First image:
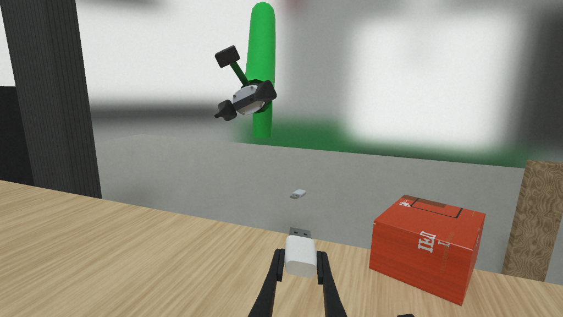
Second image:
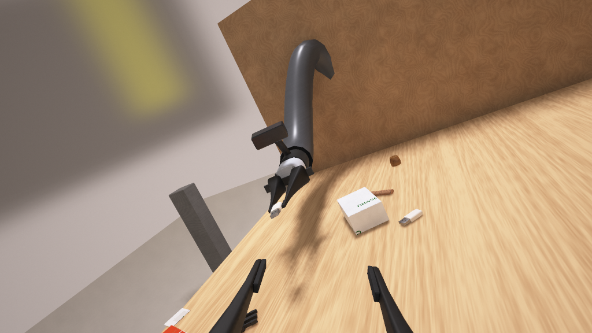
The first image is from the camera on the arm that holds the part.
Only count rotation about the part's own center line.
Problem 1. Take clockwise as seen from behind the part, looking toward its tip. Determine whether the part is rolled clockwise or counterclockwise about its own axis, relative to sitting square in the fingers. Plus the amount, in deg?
clockwise, 9°
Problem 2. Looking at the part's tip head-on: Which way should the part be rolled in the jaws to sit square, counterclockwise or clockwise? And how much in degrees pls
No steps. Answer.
clockwise, 9°
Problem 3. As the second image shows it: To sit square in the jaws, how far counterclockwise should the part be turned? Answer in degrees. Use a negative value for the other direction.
-9
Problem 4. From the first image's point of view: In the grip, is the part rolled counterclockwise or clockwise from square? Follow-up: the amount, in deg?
clockwise, 9°
